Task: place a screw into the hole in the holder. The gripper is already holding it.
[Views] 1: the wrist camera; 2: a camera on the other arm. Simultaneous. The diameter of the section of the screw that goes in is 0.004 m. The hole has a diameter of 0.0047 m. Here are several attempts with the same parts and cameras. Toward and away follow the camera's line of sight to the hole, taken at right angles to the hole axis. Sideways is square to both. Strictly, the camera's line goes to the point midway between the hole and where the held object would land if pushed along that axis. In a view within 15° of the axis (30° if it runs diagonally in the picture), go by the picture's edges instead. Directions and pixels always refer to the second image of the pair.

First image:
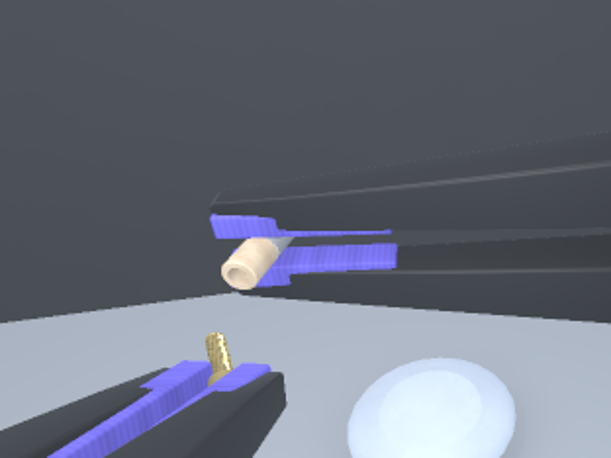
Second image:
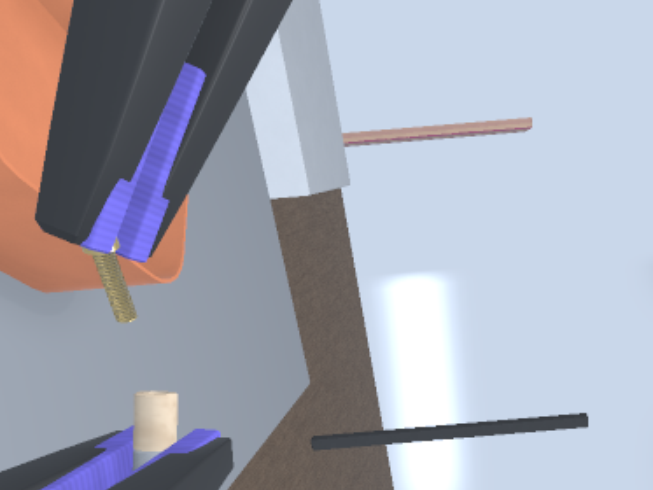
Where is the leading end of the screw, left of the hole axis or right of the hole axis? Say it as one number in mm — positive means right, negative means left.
-6
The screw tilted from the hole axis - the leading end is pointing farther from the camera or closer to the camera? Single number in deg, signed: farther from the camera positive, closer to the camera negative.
+28
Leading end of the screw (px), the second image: (127, 318)
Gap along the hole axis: 15 mm

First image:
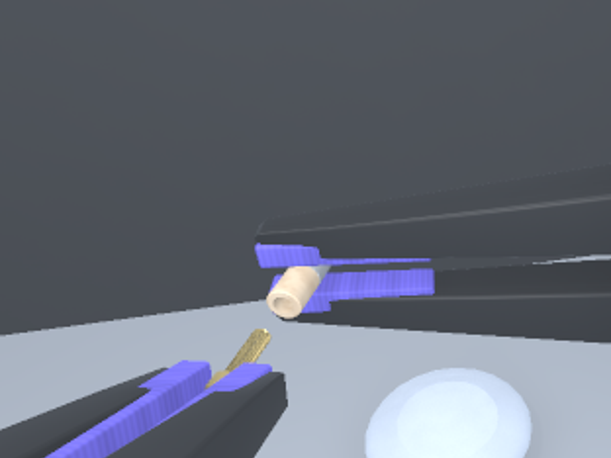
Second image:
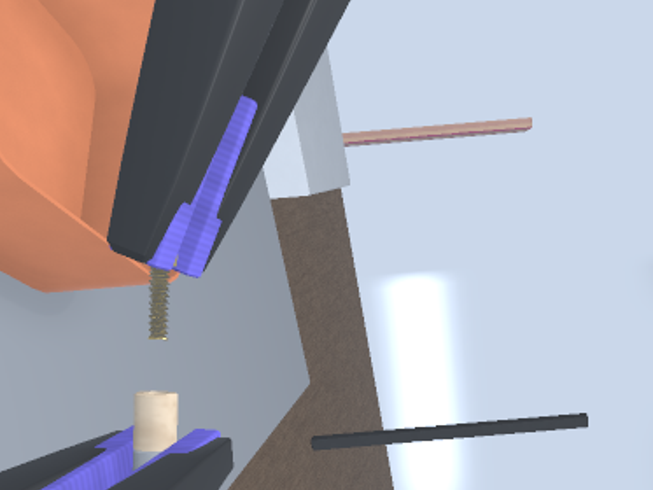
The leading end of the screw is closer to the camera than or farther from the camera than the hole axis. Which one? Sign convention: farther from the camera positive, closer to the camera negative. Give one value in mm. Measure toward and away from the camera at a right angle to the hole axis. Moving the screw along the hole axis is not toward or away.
0
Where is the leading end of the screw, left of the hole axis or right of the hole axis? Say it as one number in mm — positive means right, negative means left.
0
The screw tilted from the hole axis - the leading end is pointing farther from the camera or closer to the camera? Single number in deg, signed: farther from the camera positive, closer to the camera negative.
0
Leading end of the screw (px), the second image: (157, 339)
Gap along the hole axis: 11 mm

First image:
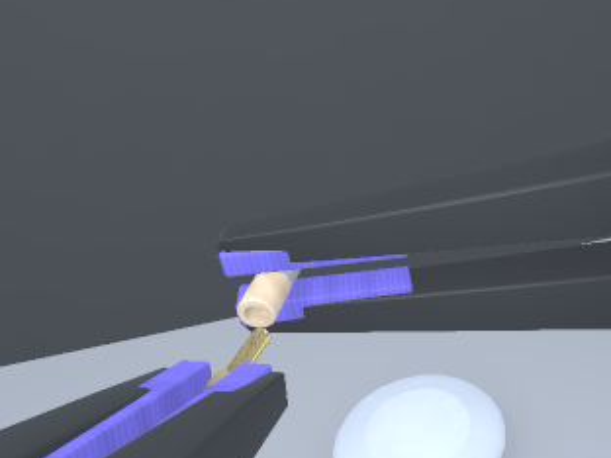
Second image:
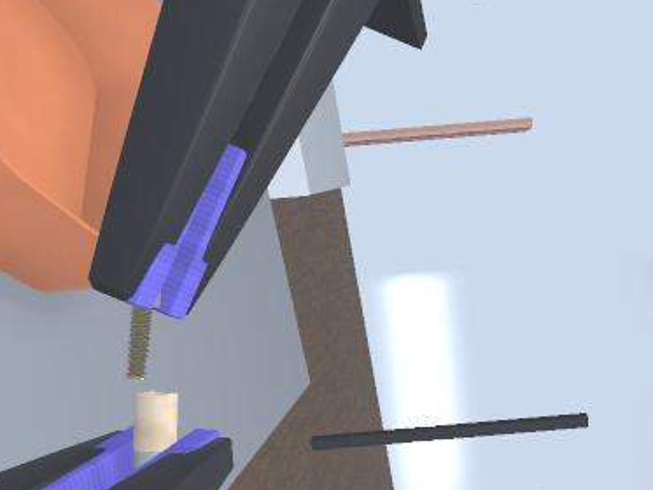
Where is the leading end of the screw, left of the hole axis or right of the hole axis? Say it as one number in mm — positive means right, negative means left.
-4
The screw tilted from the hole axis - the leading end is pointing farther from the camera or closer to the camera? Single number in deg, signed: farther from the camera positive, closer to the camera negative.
-6
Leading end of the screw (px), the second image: (135, 378)
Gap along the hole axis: 3 mm
